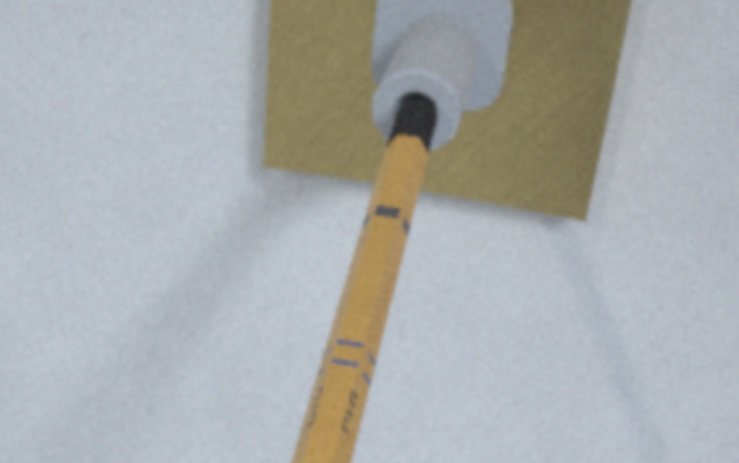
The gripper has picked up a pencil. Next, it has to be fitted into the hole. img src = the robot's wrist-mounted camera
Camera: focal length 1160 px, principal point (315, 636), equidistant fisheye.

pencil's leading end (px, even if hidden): (417, 114)
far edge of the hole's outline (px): (408, 129)
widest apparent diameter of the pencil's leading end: 31 px
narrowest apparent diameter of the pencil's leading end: 26 px
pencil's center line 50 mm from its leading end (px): (377, 258)
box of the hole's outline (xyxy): [394, 93, 436, 131]
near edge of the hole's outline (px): (422, 94)
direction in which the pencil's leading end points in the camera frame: [0.20, -0.81, 0.55]
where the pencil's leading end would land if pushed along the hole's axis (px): (420, 106)
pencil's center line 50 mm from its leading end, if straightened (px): (374, 225)

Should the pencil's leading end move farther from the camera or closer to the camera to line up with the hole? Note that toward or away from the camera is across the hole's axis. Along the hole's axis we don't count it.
farther

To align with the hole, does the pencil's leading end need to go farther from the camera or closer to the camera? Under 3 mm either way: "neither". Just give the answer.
neither

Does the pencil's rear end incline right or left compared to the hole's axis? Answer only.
right

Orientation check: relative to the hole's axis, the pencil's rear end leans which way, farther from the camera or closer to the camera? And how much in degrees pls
farther, 7°

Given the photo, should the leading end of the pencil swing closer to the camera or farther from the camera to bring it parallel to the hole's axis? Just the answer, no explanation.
farther
